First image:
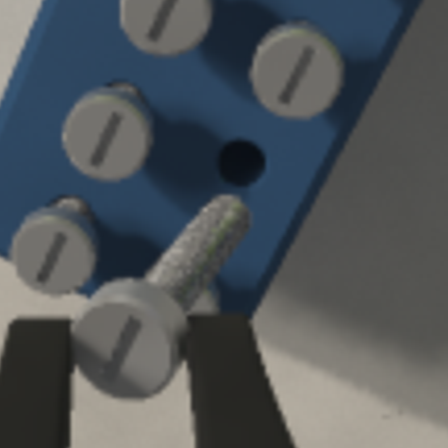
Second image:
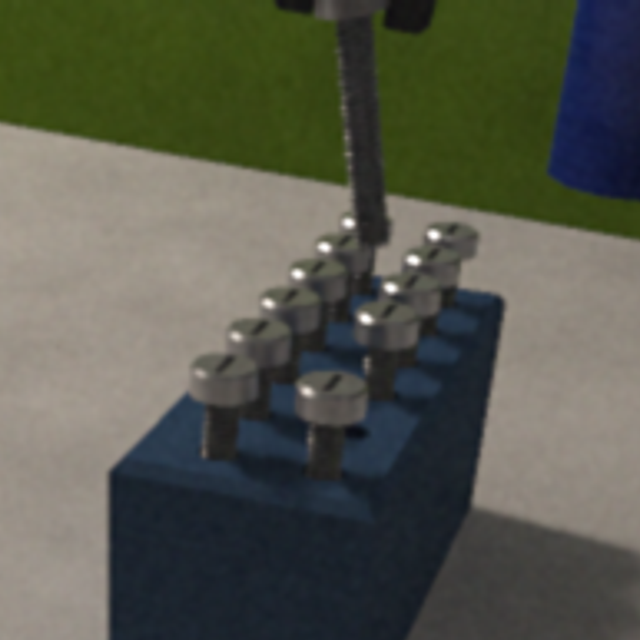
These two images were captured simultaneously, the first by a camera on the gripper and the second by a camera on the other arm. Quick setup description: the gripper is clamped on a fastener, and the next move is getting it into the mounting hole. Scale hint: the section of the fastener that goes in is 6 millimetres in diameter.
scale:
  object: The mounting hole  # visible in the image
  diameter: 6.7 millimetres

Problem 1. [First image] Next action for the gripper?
Swing the fastener's back end 11 degrees right and 3 degrees towards the camera, pivoting on its tip. Move the fastener 3.4 mm away from the camera. Then push it straight in.
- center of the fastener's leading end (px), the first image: [228, 217]
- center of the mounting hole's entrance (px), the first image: [241, 164]
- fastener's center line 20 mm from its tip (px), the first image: [179, 278]
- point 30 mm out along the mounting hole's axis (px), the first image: [225, 240]
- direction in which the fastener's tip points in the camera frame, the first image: [0.31, -0.40, 0.86]
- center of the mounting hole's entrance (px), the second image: [352, 430]
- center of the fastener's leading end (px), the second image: [371, 242]
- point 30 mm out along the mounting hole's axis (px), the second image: [372, 255]
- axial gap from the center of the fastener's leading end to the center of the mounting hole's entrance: 31.0 mm
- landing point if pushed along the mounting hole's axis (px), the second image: [351, 422]
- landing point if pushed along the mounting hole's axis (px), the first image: [244, 141]
